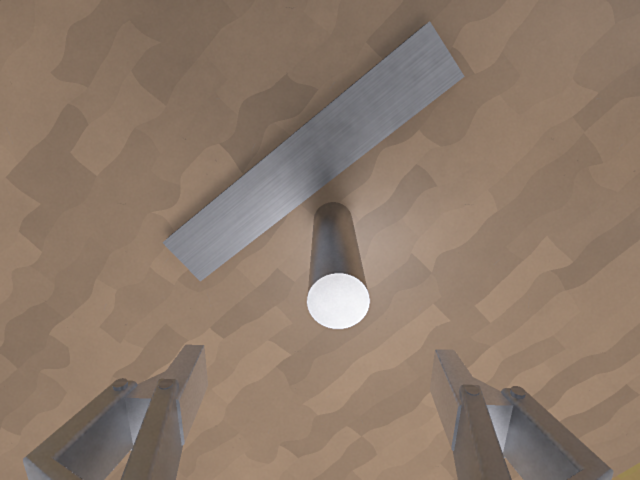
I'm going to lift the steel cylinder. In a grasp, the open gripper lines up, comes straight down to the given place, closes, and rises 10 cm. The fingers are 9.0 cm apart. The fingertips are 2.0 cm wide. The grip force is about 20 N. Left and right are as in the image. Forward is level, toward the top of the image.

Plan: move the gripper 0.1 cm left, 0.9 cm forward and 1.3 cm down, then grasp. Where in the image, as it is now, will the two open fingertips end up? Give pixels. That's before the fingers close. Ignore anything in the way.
[210, 328] and [424, 332]

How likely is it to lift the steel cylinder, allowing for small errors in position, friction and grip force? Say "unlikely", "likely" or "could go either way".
unlikely

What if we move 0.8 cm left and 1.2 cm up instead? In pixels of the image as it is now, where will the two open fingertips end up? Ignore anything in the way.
[177, 386] and [420, 391]

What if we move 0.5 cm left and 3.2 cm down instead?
[213, 323] and [405, 327]

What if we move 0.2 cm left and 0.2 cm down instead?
[204, 362] and [427, 366]

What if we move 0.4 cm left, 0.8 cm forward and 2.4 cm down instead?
[210, 317] and [411, 321]

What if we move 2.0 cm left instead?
[156, 365] and [381, 370]

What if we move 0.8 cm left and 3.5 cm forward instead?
[174, 286] and [418, 291]

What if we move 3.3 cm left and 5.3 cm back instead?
[143, 465] and [346, 469]

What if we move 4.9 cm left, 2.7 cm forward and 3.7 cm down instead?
[116, 266] and [311, 269]
